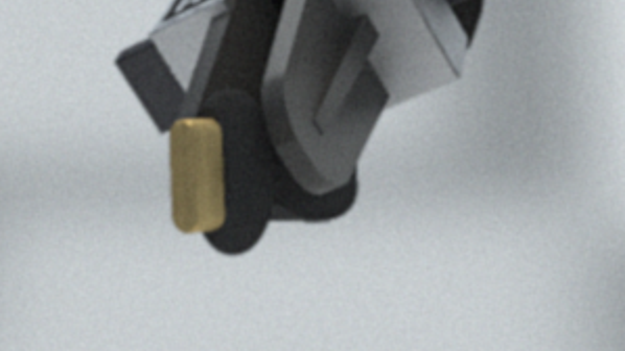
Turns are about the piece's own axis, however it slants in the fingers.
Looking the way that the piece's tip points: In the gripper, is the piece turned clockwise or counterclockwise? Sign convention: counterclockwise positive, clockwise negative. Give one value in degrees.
19
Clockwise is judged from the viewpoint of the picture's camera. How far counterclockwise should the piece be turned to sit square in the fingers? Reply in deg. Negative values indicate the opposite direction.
19
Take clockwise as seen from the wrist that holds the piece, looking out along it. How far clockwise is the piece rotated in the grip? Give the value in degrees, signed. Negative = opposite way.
-19
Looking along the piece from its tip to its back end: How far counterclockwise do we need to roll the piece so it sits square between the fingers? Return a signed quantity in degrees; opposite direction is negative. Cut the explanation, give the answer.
19
